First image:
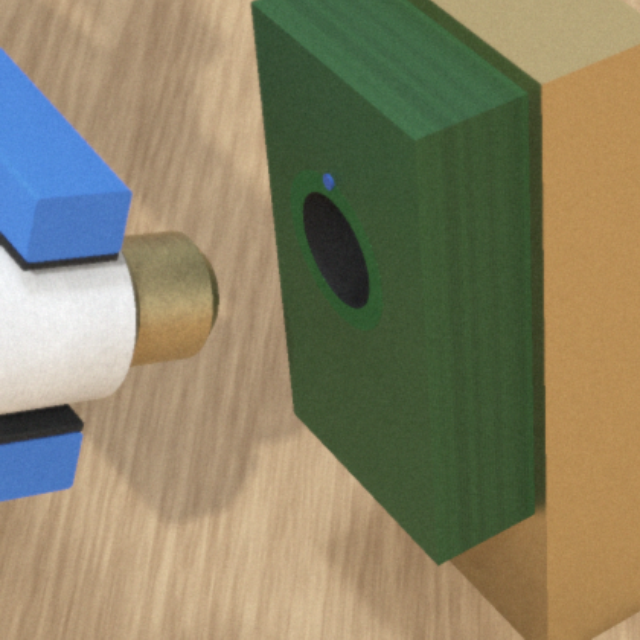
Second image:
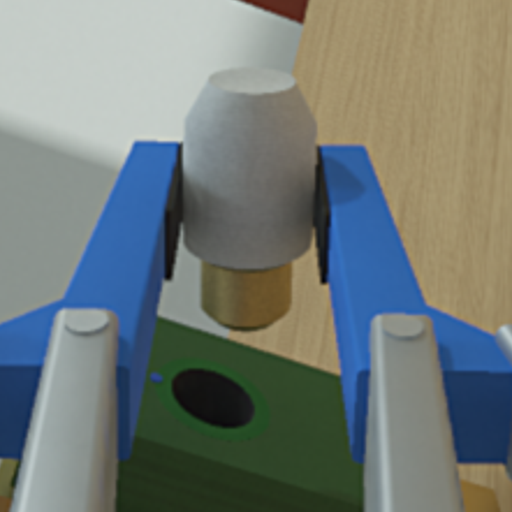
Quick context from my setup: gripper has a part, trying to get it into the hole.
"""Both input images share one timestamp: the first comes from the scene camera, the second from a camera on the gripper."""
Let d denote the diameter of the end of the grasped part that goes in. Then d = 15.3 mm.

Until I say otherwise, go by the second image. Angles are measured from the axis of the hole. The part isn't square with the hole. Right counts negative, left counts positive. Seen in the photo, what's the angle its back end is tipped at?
19°

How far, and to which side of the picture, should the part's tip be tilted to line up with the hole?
19° to the left

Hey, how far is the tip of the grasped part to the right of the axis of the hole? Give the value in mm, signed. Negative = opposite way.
-0.3

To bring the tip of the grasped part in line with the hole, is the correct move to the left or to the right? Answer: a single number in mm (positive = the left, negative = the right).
-0.3

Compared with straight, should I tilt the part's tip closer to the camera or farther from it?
Closer to the camera.

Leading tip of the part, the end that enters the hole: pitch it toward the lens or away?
Toward the lens
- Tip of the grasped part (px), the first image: (195, 292)
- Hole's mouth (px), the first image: (335, 250)
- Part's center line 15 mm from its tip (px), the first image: (80, 306)
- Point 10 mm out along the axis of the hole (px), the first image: (264, 281)
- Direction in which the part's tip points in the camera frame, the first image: [0.74, -0.08, 0.66]
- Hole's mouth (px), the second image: (213, 397)
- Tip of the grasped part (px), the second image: (245, 314)
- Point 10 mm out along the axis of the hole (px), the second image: (233, 349)
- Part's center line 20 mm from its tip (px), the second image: (248, 204)
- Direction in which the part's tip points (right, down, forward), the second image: [-0.04, 0.97, 0.23]
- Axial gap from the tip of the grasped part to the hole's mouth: 18.1 mm
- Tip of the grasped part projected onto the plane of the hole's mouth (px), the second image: (208, 404)
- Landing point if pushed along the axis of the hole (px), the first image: (325, 236)
